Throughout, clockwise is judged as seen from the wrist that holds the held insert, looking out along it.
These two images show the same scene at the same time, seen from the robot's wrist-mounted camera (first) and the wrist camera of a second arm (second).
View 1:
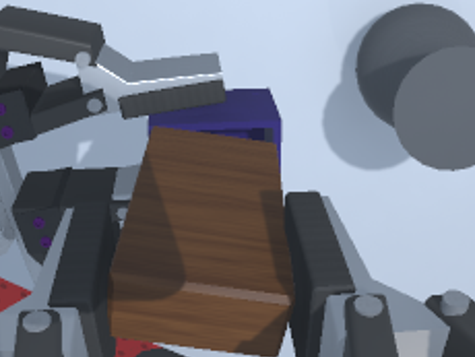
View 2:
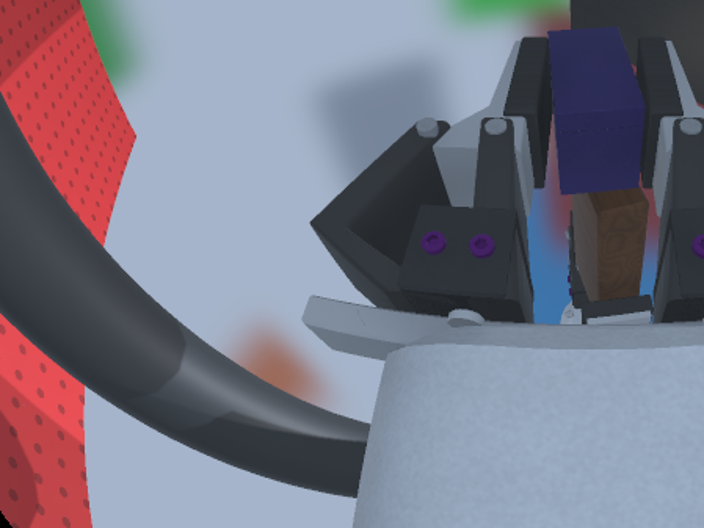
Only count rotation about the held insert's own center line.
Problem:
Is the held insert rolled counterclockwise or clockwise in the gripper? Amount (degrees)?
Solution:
Clockwise, 10 deg
